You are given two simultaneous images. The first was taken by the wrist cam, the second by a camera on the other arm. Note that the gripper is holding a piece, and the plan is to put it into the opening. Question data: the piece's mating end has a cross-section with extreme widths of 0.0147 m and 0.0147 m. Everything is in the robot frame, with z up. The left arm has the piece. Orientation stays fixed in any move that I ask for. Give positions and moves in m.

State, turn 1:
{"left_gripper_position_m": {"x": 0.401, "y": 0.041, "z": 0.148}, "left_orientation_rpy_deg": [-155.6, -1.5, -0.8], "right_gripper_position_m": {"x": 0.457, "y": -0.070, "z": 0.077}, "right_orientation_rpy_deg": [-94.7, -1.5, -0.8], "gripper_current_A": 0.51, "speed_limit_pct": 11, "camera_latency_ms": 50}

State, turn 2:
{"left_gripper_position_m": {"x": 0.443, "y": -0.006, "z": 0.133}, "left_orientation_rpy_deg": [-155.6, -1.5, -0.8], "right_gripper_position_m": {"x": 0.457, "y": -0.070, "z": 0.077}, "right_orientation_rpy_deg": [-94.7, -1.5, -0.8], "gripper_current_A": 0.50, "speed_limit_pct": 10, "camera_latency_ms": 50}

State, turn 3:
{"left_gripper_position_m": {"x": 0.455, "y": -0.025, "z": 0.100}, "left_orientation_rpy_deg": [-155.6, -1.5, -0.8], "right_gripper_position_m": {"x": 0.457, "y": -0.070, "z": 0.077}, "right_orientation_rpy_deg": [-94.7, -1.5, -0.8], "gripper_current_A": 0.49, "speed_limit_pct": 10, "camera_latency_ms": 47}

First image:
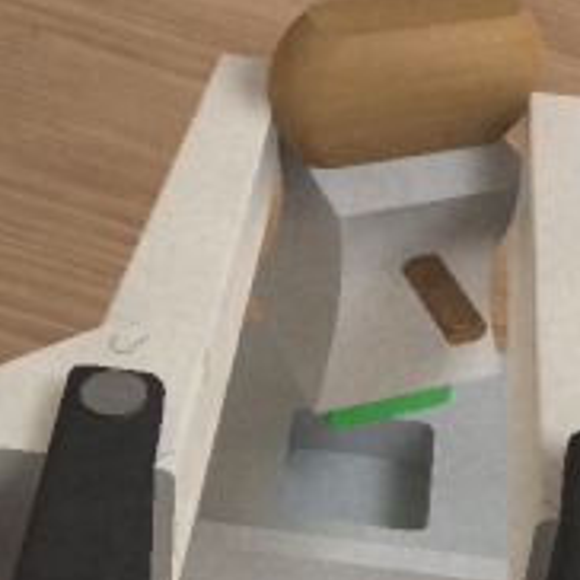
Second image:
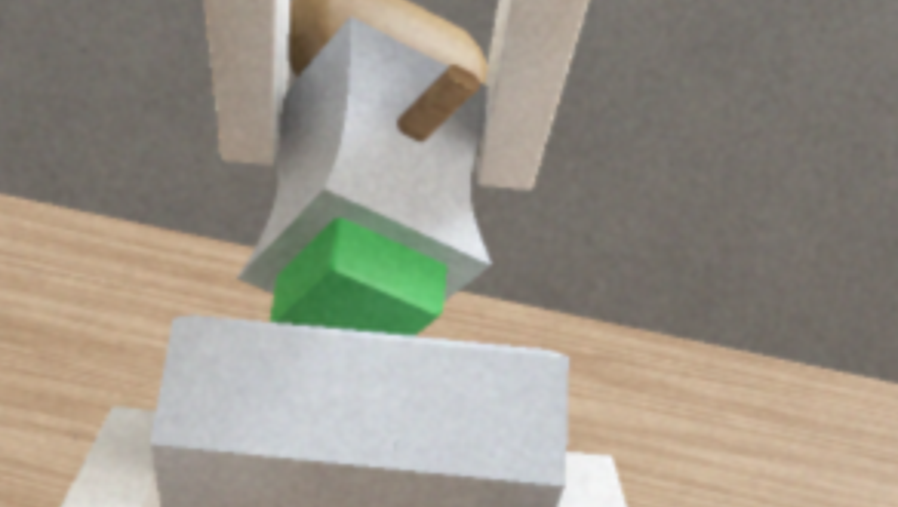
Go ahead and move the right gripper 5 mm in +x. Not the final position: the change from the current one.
{"x": 0.005, "y": 0.000, "z": 0.000}
